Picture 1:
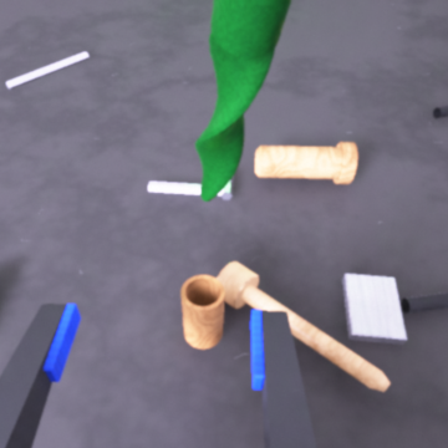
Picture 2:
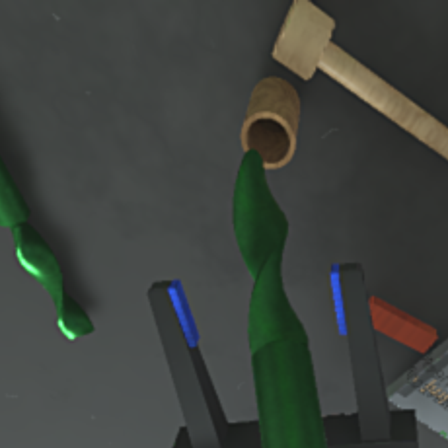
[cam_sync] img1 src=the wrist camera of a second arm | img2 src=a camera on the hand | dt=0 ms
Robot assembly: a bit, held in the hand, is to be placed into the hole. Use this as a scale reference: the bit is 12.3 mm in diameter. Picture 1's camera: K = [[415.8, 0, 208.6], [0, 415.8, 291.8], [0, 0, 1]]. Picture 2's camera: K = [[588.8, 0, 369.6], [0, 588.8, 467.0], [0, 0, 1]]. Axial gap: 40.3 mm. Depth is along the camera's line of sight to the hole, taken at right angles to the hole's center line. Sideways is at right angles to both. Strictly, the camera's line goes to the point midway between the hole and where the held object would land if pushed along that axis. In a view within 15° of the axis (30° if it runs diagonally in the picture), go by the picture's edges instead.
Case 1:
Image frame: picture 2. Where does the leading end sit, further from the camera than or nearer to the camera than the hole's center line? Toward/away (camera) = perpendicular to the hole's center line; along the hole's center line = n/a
Nearer

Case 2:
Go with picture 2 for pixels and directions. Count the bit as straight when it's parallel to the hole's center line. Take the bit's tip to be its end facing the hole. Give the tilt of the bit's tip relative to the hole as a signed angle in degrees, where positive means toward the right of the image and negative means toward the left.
-15°

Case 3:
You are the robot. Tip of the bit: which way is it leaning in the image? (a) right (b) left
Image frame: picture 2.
b

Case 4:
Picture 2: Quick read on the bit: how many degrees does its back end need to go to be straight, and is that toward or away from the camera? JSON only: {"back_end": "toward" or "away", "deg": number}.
{"back_end": "toward", "deg": 15}
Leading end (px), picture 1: [210, 183]
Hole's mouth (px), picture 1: [202, 292]
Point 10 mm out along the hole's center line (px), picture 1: [202, 274]
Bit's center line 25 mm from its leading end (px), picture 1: [223, 127]
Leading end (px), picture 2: [252, 171]
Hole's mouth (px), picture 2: [268, 141]
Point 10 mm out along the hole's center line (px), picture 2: [264, 156]
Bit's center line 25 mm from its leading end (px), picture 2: [266, 256]
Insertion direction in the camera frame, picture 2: [-0.02, -0.77, 0.63]
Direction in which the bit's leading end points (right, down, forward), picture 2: [-0.18, -0.92, 0.34]
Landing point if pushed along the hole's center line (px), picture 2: [268, 104]
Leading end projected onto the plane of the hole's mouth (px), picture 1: [210, 272]
